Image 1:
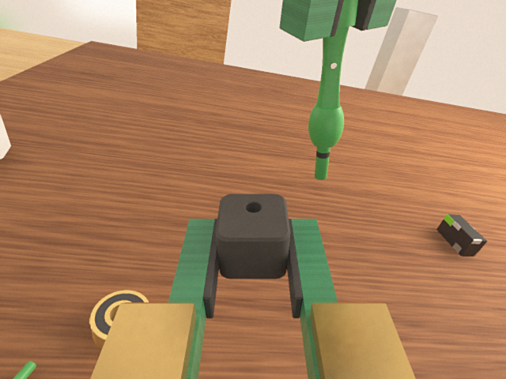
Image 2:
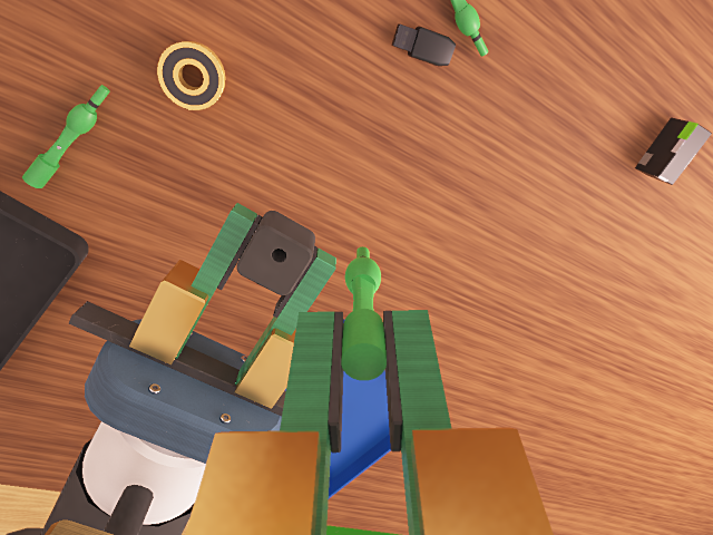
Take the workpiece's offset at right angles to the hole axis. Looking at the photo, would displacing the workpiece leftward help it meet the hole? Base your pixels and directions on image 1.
Yes
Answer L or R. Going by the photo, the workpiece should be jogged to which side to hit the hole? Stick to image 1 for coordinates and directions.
L
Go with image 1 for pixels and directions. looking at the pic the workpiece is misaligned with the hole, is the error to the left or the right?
to the right
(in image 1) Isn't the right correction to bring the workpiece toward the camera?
Yes
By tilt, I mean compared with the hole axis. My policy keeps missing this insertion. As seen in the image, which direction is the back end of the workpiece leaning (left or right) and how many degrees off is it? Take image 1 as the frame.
Left, 3 degrees
